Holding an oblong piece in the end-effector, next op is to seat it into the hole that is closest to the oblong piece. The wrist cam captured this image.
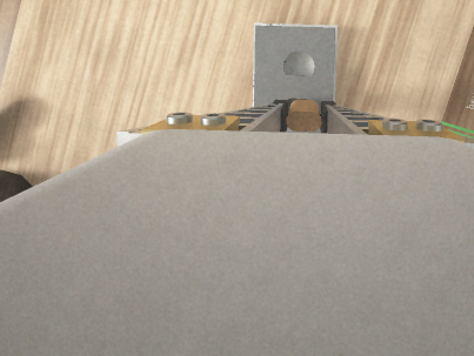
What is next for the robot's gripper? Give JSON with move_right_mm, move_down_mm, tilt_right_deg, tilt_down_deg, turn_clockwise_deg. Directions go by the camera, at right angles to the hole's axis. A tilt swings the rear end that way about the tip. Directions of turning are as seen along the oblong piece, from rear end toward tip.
{"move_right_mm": -4.9, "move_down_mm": -0.4, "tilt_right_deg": 0, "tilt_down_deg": 0, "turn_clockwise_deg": 0}
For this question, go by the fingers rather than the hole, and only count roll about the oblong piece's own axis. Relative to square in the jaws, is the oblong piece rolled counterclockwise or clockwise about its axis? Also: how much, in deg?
0 deg
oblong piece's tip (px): (304, 107)
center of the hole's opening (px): (297, 106)
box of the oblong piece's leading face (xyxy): [290, 99, 318, 115]
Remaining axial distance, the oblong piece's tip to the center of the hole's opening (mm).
Hard to tell when looking along the axis: probably 0 to 16 mm. A look from the side would settle it.
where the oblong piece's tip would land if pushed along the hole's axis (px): (304, 107)
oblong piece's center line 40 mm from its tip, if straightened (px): (304, 119)
